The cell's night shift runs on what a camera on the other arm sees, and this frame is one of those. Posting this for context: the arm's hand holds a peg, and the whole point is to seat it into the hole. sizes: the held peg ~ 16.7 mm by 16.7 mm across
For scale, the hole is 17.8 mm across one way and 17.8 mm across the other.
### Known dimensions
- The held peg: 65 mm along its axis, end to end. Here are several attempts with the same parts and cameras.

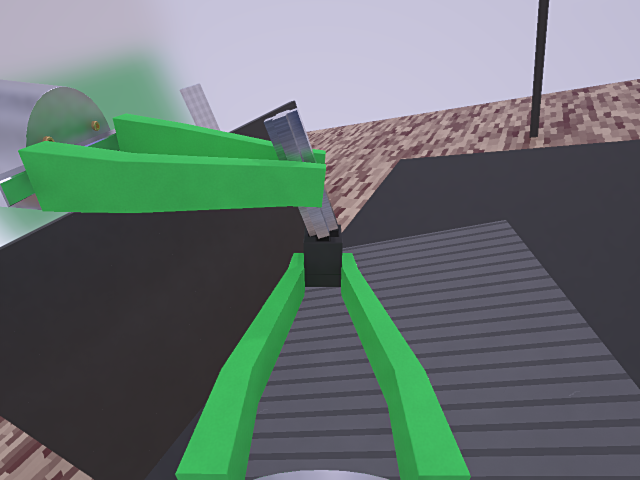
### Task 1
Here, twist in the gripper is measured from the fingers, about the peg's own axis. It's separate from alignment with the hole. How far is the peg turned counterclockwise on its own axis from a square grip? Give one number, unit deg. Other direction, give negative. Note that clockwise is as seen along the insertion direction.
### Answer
0
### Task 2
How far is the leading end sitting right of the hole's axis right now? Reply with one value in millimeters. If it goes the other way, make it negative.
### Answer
0.5
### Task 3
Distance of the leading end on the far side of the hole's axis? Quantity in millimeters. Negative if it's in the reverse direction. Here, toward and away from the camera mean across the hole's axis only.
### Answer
-2.2
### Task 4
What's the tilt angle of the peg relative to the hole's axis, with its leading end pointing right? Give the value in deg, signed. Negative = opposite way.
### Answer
18
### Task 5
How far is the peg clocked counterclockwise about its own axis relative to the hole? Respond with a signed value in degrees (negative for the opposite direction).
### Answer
0
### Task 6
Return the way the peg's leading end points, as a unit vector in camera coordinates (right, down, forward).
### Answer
[0.32, 0.81, 0.49]

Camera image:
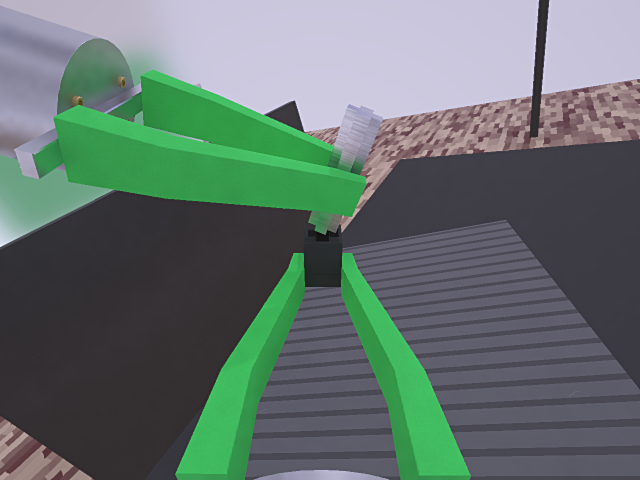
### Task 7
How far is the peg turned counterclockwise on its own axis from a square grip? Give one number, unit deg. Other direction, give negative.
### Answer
-12
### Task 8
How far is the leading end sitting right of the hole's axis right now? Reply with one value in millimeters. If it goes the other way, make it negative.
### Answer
0.0
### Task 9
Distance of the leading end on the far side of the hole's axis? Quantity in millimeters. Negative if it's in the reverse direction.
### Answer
-0.3
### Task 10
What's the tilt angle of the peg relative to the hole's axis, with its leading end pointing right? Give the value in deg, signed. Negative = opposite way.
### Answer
-17
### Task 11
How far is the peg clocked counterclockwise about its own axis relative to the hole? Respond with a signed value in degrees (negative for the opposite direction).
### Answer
-12
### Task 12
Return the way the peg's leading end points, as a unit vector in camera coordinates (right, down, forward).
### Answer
[-0.29, 0.73, 0.62]

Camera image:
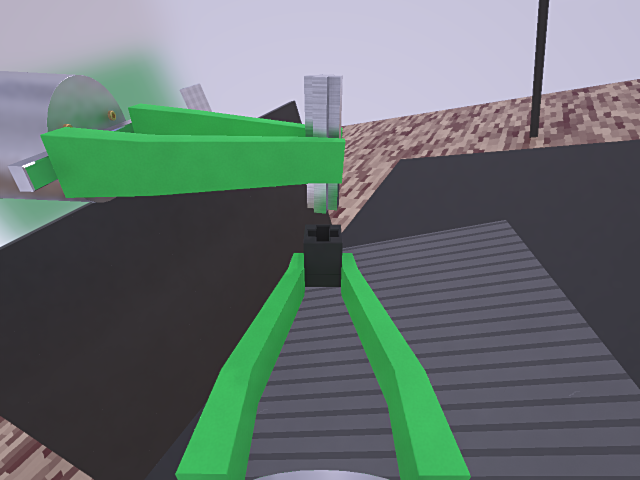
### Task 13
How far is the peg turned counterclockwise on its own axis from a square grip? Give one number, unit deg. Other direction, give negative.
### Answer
-12
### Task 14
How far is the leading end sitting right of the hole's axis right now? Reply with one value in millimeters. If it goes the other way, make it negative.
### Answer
0.1
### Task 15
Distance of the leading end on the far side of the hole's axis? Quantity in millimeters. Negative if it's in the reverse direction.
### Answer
1.8
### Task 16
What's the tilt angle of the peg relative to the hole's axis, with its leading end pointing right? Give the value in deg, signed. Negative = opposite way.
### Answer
0
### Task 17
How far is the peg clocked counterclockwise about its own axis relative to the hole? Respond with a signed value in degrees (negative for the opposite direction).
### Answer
-12
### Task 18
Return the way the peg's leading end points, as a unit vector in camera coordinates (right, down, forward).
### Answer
[0.00, 0.85, 0.53]

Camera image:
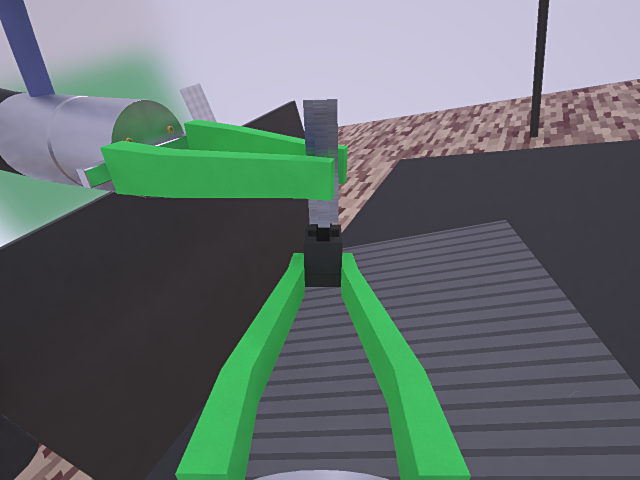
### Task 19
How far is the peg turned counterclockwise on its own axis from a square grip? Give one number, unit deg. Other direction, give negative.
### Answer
19
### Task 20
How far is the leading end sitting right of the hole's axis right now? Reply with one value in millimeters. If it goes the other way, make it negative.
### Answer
0.6
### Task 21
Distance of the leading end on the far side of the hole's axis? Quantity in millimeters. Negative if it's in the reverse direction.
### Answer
3.3
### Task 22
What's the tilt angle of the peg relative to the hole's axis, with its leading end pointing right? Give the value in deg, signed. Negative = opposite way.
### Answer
2
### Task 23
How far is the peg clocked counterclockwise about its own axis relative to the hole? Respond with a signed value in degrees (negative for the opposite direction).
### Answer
0
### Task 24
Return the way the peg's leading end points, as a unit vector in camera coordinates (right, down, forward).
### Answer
[0.03, 0.89, 0.46]

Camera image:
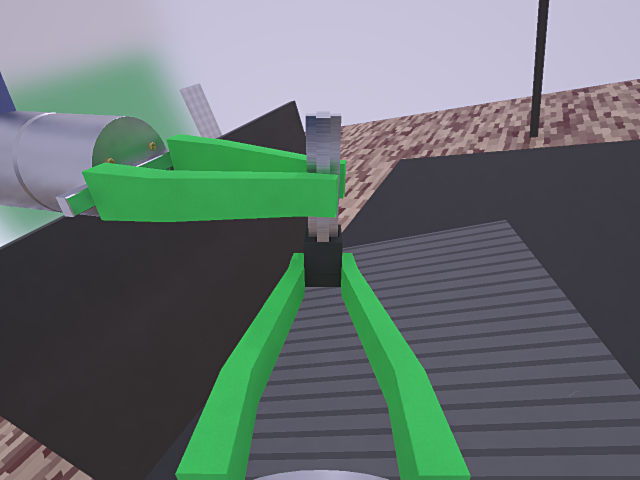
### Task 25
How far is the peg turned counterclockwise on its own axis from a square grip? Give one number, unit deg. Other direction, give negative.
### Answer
13
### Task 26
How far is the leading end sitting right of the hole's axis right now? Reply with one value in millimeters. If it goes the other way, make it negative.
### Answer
0.1
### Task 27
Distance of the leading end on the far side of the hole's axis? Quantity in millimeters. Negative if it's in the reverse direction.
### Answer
-1.8
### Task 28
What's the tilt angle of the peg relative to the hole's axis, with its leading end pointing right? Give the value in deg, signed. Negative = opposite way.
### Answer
0
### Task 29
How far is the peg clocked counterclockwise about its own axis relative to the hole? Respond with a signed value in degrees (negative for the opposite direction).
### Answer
0
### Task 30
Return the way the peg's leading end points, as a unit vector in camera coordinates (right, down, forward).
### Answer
[0.00, 0.85, 0.53]

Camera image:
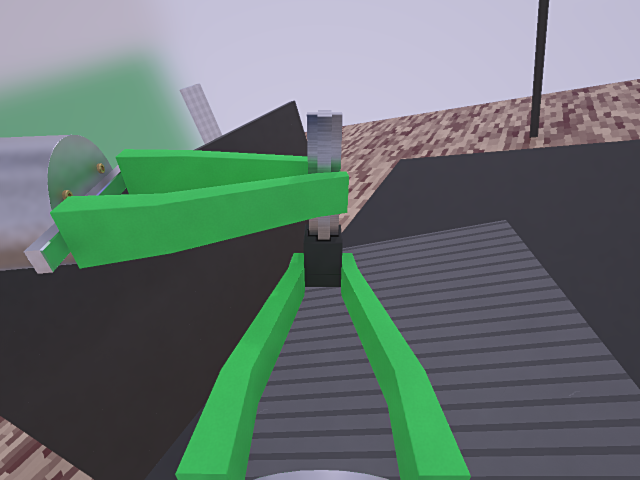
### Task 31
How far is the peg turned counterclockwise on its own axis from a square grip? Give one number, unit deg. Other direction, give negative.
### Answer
-10
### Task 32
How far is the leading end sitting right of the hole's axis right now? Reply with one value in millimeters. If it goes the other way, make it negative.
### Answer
0.5
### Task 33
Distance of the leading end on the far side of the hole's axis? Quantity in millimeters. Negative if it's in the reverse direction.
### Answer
0.0
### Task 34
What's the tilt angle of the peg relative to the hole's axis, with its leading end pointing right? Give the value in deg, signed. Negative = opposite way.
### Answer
0
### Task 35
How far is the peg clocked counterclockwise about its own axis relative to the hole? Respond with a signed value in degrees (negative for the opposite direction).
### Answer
0
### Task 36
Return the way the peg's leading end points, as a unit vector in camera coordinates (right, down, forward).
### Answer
[0.00, 0.84, 0.54]

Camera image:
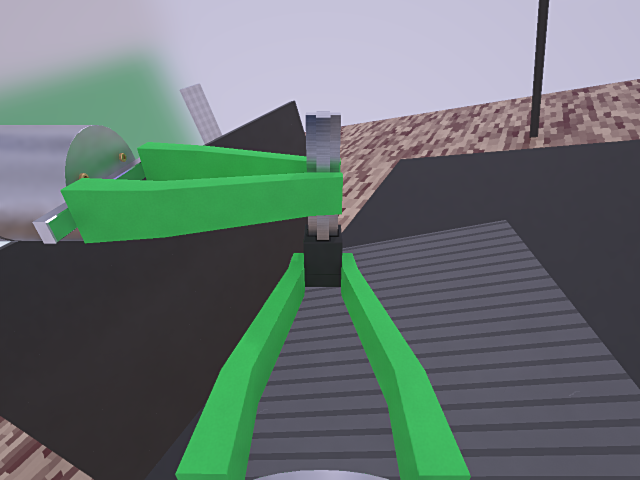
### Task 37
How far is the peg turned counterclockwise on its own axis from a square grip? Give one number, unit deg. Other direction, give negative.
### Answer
0
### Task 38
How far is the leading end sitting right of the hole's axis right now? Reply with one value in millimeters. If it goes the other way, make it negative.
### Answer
0.0
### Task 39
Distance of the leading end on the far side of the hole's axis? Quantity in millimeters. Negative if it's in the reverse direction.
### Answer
0.0
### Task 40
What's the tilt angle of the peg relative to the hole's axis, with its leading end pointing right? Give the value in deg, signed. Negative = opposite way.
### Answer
0
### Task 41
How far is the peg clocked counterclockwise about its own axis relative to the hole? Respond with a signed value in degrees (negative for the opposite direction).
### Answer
0
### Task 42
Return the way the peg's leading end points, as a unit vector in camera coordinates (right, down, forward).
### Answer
[0.00, 0.85, 0.53]

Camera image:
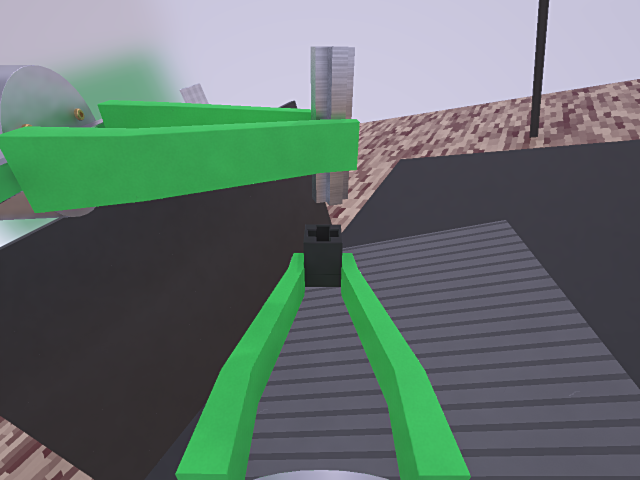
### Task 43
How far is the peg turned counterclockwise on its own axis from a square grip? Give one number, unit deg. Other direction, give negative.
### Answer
13
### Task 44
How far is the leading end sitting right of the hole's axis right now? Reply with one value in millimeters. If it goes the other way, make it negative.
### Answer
3.6
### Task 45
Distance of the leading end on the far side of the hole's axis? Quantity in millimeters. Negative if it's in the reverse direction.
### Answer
-12.4
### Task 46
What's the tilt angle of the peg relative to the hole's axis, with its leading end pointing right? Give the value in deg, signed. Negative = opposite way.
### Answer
0
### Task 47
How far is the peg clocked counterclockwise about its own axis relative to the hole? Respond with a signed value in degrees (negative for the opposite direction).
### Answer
19
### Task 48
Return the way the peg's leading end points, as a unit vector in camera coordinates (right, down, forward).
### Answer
[0.00, 0.86, 0.51]
